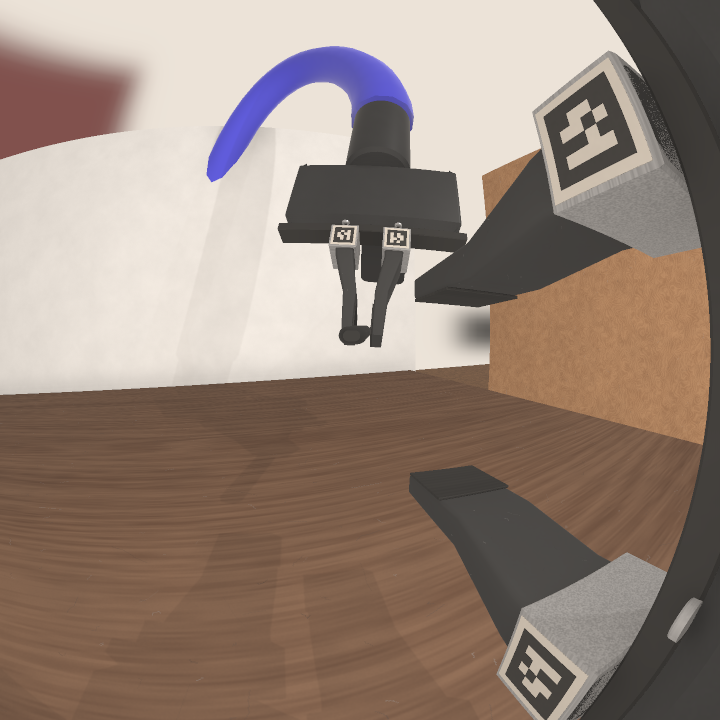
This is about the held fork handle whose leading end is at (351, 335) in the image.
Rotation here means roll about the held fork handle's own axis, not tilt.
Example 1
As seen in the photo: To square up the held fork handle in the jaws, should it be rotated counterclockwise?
no

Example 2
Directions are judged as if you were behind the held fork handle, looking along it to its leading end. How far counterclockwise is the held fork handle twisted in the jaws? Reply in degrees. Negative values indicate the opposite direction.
-5

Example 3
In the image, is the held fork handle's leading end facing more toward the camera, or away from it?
toward
